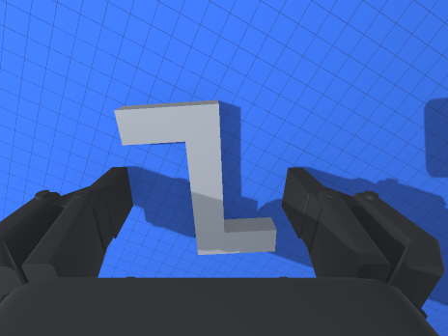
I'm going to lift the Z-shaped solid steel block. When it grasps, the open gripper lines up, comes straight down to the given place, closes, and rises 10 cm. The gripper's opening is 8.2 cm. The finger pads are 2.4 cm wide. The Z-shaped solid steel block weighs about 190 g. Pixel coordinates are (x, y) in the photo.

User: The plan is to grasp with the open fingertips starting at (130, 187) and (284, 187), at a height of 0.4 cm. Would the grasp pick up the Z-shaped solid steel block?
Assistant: Yes
